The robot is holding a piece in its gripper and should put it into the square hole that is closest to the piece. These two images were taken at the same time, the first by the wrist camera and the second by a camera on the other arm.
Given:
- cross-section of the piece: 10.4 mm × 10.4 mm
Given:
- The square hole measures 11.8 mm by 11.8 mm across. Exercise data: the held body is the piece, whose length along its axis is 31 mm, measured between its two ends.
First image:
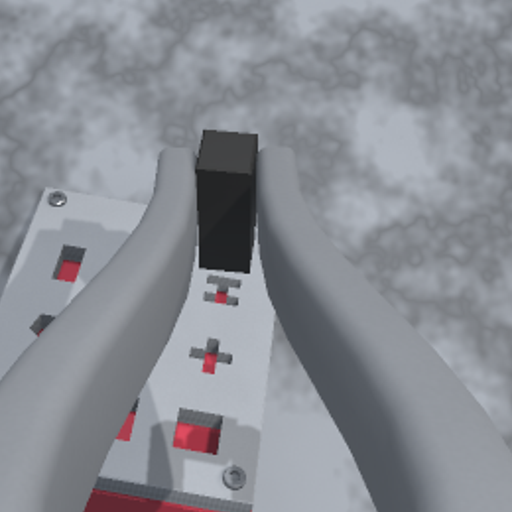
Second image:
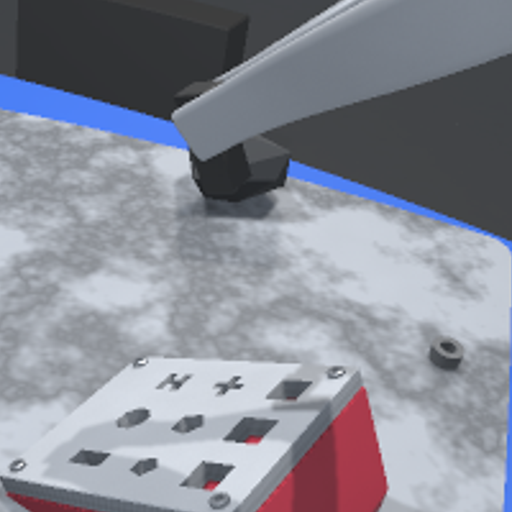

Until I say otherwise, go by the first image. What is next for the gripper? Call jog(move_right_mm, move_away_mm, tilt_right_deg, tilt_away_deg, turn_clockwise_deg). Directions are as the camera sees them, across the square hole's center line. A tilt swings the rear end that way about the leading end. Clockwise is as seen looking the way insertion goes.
jog(0.0, 0.0, 6, 5, 0)
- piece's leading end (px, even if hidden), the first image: (227, 252)
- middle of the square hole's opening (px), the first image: (197, 430)
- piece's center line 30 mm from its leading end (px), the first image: (227, 152)
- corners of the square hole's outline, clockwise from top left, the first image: (179, 407), (223, 415), (217, 455), (171, 446)
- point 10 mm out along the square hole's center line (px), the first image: (201, 409)
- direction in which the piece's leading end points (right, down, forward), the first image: [0.01, 0.68, 0.73]
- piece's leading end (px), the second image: (228, 185)
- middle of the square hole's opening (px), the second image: (288, 390)
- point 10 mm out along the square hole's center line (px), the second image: (281, 362)
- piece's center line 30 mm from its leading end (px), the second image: (198, 89)
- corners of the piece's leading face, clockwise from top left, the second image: (206, 192), (223, 178), (250, 178), (233, 192)
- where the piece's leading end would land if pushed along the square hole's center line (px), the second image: (288, 390)
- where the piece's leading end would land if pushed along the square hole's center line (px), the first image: (197, 430)
